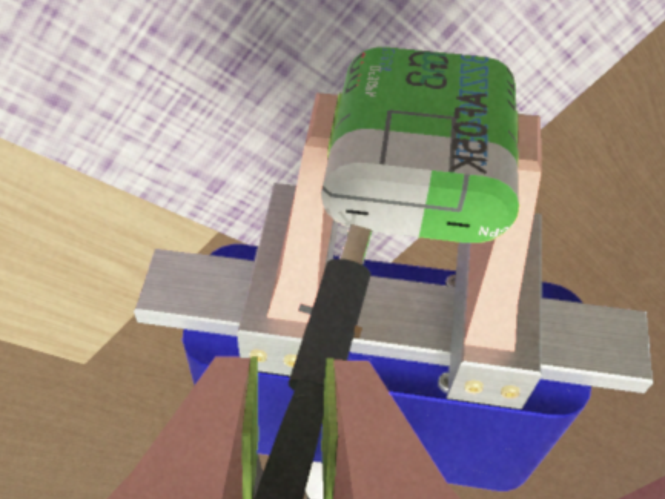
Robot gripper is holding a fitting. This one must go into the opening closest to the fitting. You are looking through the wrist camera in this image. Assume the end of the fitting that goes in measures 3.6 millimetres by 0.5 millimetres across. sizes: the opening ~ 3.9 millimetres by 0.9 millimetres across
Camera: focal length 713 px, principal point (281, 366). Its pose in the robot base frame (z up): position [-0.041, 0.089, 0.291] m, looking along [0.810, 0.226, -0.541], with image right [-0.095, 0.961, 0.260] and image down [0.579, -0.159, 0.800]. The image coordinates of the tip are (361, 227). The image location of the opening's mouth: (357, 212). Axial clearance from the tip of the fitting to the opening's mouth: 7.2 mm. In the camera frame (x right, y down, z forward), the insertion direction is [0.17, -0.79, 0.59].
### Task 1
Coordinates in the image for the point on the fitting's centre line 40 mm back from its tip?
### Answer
(291, 457)
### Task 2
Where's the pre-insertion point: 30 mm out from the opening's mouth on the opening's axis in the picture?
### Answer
(332, 356)
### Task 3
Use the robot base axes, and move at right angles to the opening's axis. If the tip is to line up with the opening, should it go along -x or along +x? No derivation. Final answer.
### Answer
+x
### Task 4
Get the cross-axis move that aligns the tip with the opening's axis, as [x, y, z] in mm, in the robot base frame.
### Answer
[3.5, -0.8, -0.4]
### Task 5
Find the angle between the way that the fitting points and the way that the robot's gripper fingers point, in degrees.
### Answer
27°
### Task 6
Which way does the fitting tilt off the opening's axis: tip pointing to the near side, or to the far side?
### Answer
near side
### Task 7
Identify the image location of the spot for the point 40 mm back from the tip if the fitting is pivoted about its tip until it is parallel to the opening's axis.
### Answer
(325, 453)
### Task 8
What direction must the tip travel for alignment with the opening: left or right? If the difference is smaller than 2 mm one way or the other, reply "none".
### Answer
none
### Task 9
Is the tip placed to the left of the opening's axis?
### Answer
no
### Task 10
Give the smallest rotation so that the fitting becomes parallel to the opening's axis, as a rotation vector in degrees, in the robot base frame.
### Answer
[-5, -4, -2]
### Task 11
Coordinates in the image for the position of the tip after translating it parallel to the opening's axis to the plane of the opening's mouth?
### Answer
(366, 197)
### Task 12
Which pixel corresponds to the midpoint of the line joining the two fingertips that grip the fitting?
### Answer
(291, 400)
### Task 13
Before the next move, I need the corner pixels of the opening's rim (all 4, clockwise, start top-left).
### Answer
(345, 209), (369, 211), (368, 215), (345, 213)
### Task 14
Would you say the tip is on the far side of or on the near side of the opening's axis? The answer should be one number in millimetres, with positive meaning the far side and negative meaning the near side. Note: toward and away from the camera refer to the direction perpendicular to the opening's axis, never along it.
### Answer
-3
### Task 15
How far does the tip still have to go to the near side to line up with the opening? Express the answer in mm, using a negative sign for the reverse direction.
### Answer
-3
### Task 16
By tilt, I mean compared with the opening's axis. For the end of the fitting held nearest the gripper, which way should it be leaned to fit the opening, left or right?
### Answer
right
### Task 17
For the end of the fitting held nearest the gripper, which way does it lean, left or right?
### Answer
left
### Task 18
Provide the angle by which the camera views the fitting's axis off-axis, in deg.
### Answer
47°
